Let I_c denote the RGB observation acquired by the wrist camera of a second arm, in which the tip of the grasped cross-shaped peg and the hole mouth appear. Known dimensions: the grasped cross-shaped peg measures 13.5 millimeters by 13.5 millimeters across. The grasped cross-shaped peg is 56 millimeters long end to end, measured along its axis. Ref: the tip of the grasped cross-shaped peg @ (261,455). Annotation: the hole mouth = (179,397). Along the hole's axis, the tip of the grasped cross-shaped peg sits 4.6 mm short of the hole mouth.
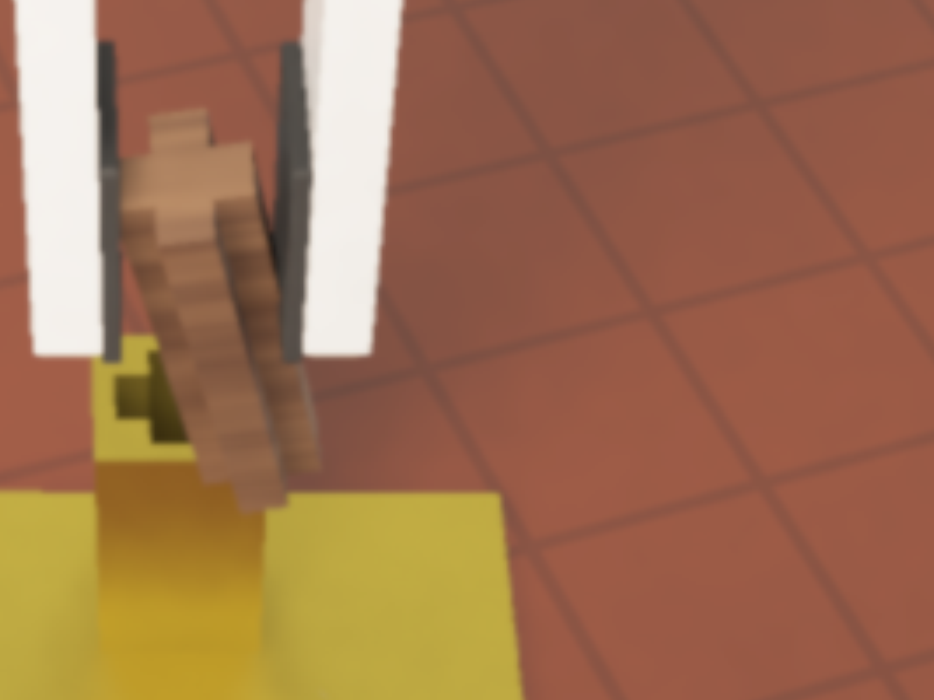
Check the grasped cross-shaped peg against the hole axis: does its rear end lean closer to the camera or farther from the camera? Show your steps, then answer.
If it were straight, the grasped cross-shaped peg would be seen about 45° from end-on
It's seen about 27° from end-on
Its rear end leans 45 - 27 = 18° closer to the camera, so its bottom points farther from the camera
So: closer
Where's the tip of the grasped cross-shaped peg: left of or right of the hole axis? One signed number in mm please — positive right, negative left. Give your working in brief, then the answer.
Bottom at (261,455), hole at (179,397)
Gap along the axis ≈ 4.6 mm
Pushed straight in, it lands at (259,484)
Its miss has a component of 82.3 px right
Scale that way ≈ 8.57 px/mm
Offset = 82.3 / 8.57 = 9.6 mm
So: 9.6
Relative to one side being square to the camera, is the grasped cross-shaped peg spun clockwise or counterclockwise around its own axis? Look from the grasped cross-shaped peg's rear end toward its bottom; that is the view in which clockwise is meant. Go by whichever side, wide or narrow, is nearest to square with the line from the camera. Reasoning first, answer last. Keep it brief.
Across its bottom, its midline runs from (202,462) to (319,448)
Square to the camera, that would run from (204,472) to (317,438)
So it's rolled about 11° clockwise
So: clockwise
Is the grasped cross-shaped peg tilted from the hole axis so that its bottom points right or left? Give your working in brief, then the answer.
Bottom at (261,455)
50 mm back along its center line: (192,214)
If it were straight, that would be at (278,76)
The difference has a component of 82.0 px left
At about 10.35 px/mm, that's 82.0 / 10.35 = 7.9 mm
Its rear end leans asin(7.9 / 50) = 9° that way, so its bottom points right
So: right
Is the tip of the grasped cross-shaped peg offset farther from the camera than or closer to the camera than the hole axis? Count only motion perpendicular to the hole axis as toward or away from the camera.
closer
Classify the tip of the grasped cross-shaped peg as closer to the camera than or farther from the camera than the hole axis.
closer
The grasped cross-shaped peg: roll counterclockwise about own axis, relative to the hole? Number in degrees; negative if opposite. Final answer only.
1
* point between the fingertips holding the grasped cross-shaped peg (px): (199,299)
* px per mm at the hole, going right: 8.5
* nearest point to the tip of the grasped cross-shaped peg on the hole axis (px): (179,367)
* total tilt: 21°
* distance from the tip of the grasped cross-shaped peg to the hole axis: 16.6 mm
